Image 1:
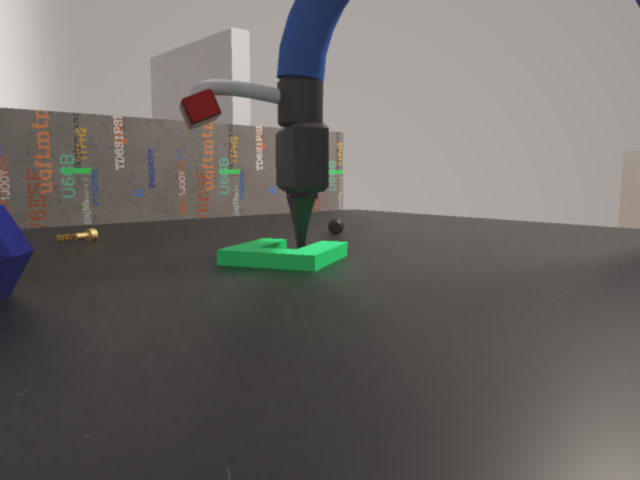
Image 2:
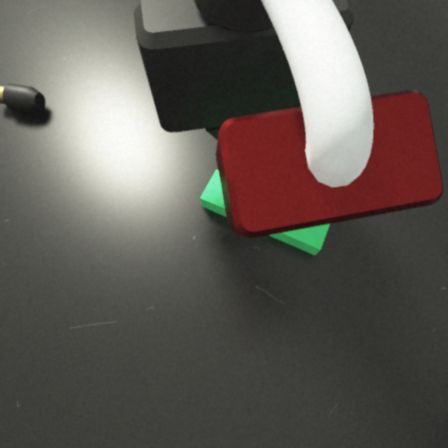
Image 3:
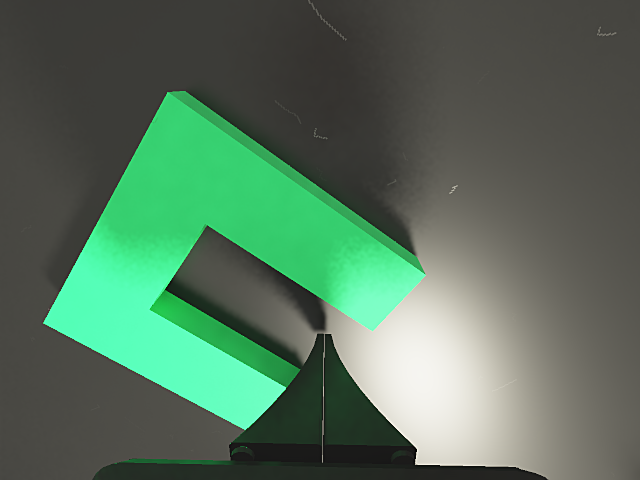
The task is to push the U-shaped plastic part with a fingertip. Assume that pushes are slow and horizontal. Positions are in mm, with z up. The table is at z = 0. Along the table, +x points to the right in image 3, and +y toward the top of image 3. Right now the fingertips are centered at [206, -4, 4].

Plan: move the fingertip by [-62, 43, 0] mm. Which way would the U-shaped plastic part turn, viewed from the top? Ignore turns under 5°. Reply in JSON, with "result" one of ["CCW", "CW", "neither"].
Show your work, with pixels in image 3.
The push goes from [324, 340] to [129, 228].
In image 3, it goes mostly left.
The center of mass is at [218, 281].
The push's line passes through the center of mass.
Pushing left, through the center of mass, slides it with almost no turn.
Answer: {"result": "neither"}
